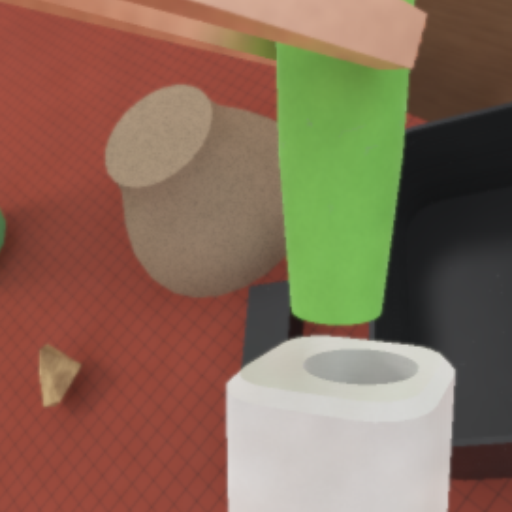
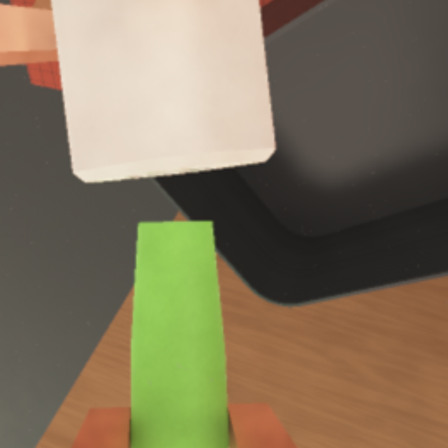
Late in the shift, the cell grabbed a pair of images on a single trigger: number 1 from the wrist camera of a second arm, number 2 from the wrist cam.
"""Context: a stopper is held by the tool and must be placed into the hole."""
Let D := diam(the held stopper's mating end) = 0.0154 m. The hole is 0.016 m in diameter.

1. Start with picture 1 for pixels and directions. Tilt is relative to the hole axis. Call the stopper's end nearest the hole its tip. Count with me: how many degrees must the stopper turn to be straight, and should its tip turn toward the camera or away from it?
6 degrees, toward the camera.
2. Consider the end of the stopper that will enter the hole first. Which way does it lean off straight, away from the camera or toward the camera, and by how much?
Away from the camera, 6°
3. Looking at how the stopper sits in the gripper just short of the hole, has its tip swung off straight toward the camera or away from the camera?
Its tip has swung 6° away from the camera.
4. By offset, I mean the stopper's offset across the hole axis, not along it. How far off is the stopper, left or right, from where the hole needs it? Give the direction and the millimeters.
3.5 mm left
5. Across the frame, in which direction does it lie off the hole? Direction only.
left
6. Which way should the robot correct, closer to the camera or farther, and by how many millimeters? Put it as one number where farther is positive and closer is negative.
+1.7 mm
